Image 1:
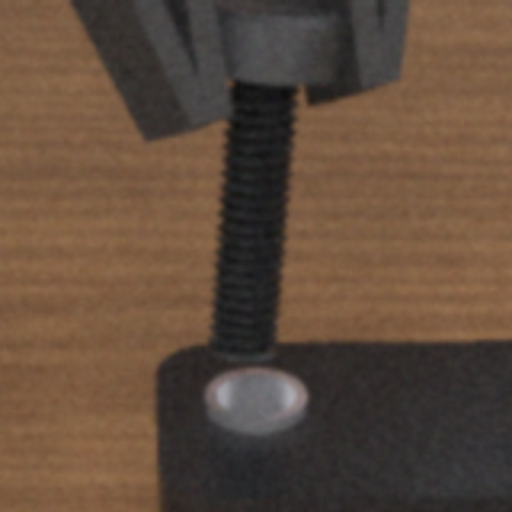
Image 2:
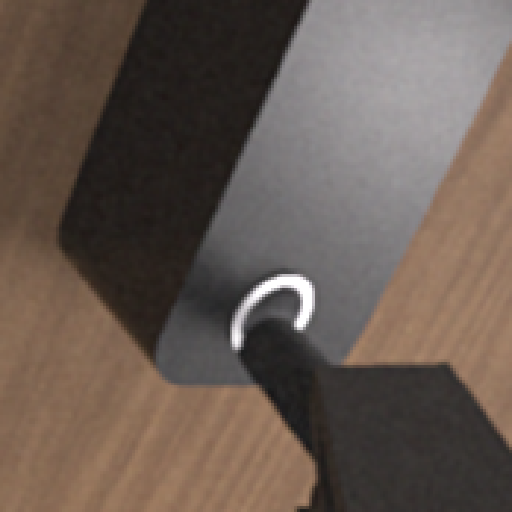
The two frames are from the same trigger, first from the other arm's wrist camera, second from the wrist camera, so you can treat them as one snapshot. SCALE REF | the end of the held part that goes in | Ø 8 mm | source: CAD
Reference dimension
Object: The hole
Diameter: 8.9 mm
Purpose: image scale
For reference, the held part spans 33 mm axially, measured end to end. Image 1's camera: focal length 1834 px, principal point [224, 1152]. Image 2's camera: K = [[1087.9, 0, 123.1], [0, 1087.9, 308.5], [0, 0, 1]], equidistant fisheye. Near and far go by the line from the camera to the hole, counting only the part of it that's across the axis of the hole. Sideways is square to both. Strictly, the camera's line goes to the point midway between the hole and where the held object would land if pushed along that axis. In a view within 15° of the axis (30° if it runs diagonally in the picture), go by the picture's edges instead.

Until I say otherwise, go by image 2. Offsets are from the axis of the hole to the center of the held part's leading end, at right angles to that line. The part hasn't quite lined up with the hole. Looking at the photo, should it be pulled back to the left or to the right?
It should be pulled back to the right.
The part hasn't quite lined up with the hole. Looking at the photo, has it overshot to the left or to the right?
It has overshot to the left.
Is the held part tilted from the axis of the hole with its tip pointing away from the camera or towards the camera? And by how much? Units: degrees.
Away, 14 degrees
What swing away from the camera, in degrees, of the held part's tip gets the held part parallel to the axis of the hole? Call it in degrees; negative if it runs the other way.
-14
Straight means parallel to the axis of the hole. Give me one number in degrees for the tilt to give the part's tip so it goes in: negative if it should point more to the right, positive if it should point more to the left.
+3°
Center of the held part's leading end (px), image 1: [241, 354]
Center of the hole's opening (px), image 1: [256, 394]
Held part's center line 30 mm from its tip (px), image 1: [266, 45]
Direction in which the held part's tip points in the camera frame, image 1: [-0.08, 0.79, 0.61]
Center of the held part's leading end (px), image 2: [268, 344]
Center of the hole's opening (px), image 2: [273, 316]
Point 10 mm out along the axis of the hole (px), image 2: [322, 366]
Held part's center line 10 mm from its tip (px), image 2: [304, 389]
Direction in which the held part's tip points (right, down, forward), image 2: [-0.28, -0.46, 0.84]
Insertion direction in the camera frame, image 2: [-0.46, -0.56, 0.69]
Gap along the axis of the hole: 3 mm
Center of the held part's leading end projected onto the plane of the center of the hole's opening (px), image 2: [252, 327]
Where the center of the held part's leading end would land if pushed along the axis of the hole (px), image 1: [241, 383]
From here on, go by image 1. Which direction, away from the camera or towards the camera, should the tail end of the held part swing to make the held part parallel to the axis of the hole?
Towards
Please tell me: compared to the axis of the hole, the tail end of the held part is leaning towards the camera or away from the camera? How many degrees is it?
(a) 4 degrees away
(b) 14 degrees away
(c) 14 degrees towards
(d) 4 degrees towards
b
